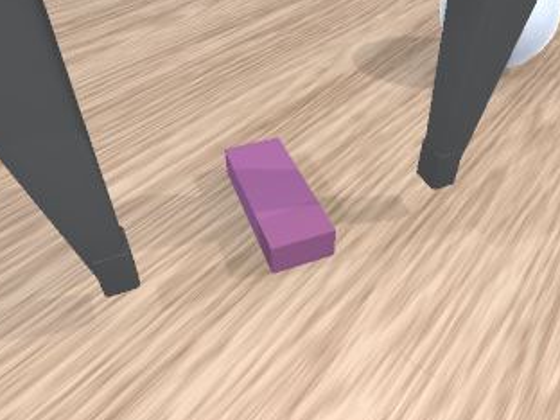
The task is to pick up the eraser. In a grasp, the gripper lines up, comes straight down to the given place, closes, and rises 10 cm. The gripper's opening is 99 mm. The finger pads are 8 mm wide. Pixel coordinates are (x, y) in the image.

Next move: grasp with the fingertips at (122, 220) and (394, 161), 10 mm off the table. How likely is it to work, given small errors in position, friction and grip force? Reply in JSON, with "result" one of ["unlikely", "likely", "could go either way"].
{"result": "could go either way"}
